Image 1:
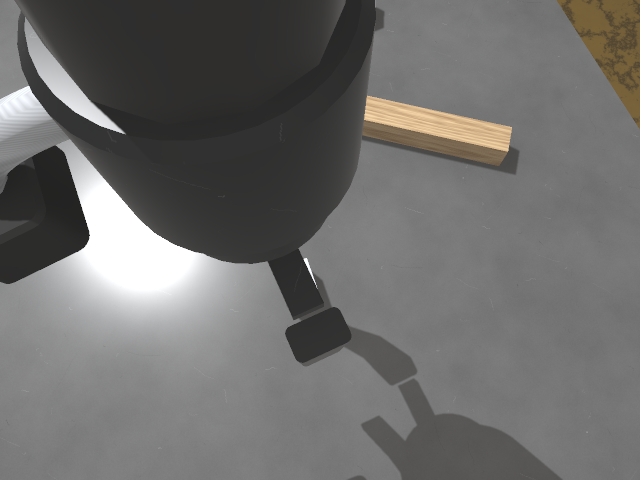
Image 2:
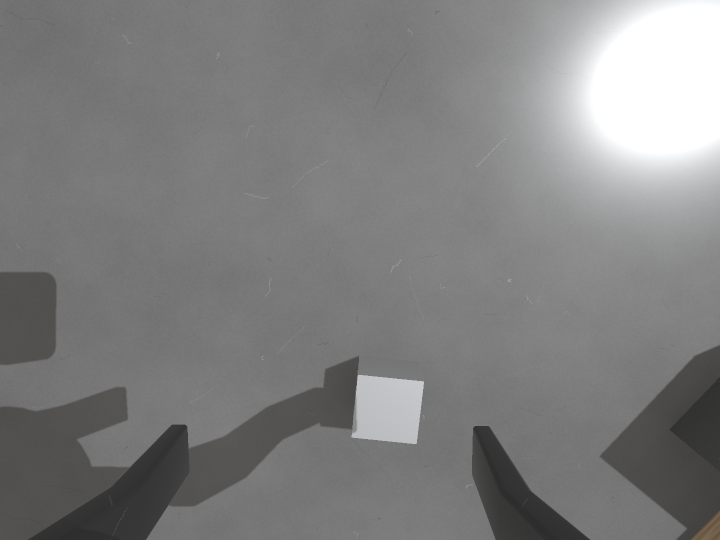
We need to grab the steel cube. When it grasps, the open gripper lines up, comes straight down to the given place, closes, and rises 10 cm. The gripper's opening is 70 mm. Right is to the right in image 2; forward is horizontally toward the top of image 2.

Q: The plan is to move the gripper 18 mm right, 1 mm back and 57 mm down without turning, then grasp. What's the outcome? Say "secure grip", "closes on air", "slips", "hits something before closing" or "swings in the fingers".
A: closes on air

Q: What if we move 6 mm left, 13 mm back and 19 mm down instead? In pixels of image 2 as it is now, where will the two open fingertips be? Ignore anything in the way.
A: (188, 462) and (436, 463)

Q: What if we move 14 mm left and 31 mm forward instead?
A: (123, 327) and (415, 327)
